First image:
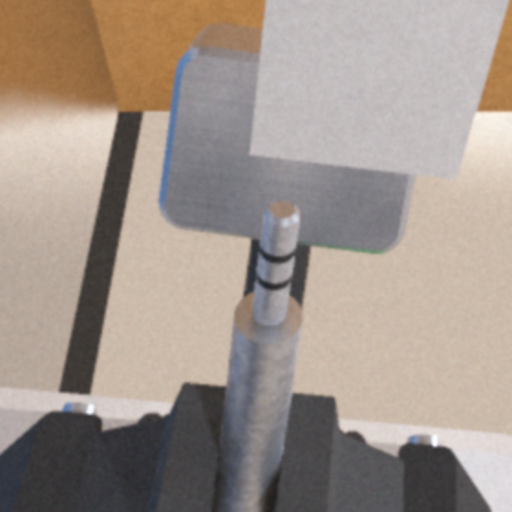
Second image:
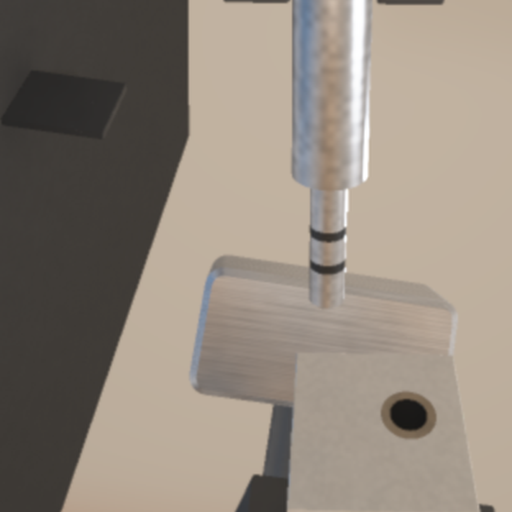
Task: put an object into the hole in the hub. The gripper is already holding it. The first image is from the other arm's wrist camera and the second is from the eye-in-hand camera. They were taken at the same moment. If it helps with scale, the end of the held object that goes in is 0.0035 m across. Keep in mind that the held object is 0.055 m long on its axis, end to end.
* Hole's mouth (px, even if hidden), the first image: [391, 107]
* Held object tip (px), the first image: [282, 209]
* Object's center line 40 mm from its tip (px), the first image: [246, 481]
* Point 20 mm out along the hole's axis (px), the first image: [360, 247]
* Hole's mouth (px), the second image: [408, 414]
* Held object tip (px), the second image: [326, 302]
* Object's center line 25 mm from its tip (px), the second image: [331, 62]
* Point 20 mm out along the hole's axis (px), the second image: [419, 261]
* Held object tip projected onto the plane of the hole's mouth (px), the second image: [325, 391]
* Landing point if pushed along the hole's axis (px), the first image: [295, 116]

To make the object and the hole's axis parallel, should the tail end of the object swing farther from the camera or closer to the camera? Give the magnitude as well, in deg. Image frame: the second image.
Closer, 8.7°

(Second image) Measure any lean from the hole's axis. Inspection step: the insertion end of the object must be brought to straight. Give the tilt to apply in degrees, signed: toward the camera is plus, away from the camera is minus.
-8.7°

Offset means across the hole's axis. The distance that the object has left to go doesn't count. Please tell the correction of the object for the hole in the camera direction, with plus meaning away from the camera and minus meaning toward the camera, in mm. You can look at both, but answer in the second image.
-2.1 mm

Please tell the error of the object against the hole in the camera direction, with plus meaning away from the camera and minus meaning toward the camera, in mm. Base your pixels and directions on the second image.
+2.1 mm
